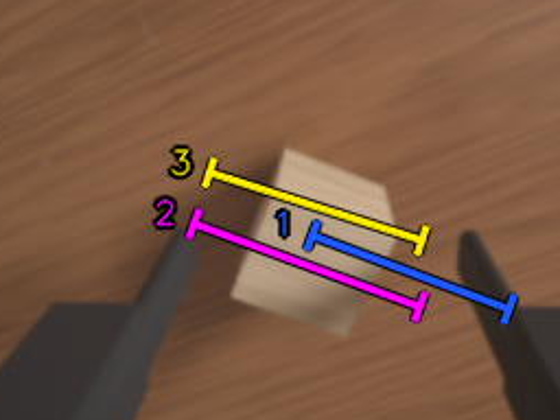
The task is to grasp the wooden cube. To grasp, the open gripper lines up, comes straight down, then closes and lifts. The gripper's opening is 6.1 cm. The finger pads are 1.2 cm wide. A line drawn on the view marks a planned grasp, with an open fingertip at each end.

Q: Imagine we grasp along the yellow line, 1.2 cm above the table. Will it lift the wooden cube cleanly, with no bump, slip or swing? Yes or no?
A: Yes
